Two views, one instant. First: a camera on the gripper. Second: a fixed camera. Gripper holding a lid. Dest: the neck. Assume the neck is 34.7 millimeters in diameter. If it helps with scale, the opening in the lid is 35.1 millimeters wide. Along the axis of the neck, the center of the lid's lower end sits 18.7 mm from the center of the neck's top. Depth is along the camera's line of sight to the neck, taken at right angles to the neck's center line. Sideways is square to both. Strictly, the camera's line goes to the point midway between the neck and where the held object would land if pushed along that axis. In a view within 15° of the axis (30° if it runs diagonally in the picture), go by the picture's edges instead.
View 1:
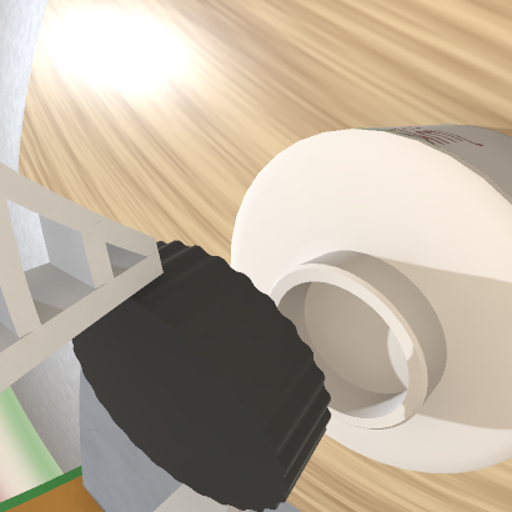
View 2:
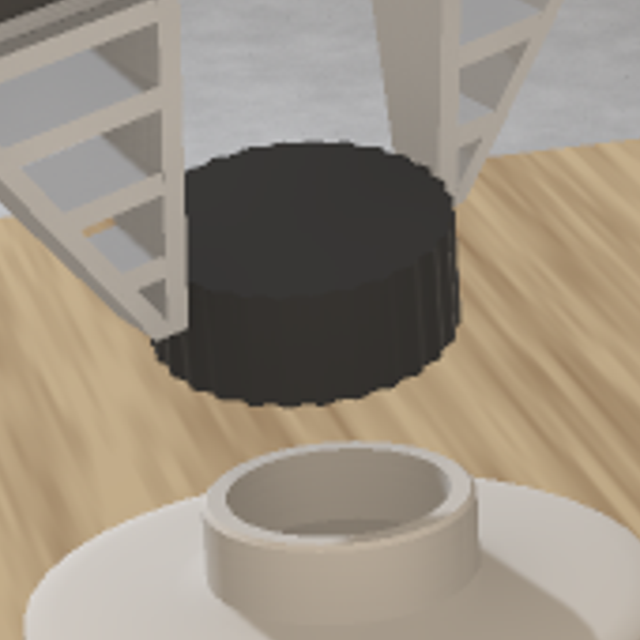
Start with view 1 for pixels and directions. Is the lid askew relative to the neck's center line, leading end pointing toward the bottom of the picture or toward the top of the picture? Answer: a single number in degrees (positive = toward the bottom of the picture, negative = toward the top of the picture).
-11
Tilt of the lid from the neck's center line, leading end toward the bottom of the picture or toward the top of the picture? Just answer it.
Up
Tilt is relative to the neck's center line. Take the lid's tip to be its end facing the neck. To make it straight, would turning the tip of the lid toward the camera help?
Yes
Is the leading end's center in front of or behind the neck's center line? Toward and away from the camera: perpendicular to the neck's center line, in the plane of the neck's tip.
Behind
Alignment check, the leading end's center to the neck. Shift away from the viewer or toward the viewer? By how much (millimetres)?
5 mm toward
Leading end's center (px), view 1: [218, 356]
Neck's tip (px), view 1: [336, 354]
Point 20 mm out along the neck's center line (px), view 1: [268, 405]
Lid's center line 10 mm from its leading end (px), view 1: [182, 389]
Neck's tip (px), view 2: [339, 491]
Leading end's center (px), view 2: [306, 323]
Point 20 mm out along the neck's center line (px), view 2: [330, 342]
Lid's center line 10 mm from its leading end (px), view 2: [300, 255]
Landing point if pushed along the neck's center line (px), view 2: [314, 459]
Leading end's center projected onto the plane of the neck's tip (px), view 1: [287, 319]
